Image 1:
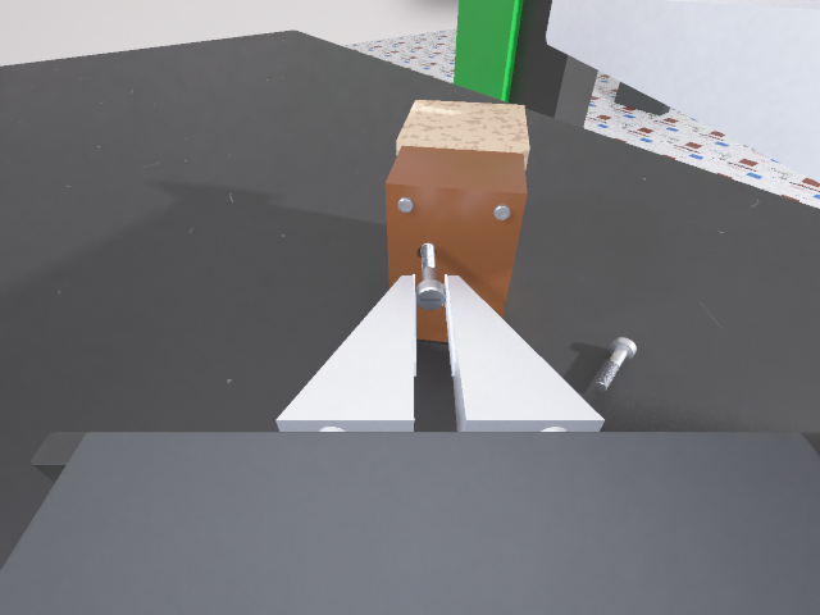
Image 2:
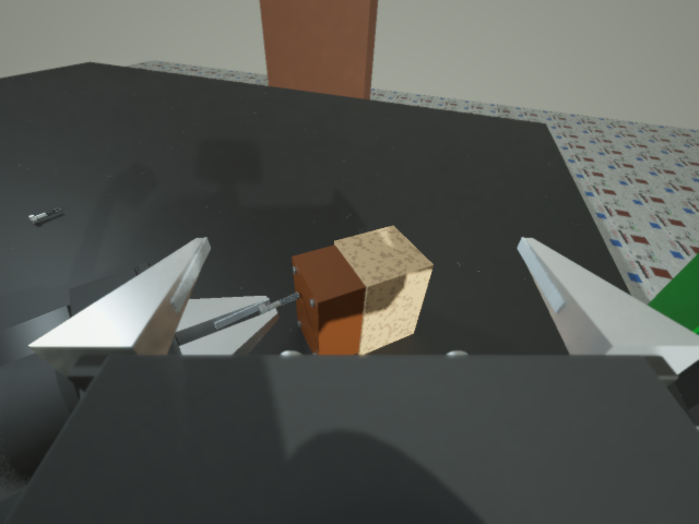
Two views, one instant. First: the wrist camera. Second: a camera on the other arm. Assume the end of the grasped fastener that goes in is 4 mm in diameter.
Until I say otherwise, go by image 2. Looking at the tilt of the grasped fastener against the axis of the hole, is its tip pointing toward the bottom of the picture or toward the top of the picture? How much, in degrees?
Up, 7°

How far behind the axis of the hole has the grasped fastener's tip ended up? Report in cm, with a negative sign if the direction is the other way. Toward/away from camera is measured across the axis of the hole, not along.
-0.28

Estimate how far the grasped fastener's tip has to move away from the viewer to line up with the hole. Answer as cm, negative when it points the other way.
+0.28

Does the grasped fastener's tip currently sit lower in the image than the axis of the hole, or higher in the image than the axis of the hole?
Higher

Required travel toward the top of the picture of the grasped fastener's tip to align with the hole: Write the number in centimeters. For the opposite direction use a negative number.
-0.20

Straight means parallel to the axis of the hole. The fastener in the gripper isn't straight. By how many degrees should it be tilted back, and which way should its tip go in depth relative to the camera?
6°, tip toward the camera

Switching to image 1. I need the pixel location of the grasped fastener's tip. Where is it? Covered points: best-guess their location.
(427, 248)

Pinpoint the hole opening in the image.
(426, 254)

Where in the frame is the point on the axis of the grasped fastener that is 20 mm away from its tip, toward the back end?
(430, 294)

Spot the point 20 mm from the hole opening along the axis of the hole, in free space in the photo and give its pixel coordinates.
(417, 299)

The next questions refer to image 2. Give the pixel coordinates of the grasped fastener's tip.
(298, 295)

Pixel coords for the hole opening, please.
(301, 297)

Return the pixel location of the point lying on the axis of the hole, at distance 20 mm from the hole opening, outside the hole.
(266, 309)

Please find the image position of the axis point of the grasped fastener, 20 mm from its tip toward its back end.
(264, 310)

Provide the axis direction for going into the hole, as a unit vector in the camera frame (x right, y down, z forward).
[0.89, -0.26, 0.37]

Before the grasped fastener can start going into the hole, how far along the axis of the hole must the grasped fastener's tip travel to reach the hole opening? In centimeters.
0.18 cm

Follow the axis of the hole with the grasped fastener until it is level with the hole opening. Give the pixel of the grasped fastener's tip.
(301, 294)

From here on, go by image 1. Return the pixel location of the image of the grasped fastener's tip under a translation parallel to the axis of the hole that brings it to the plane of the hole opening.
(428, 244)
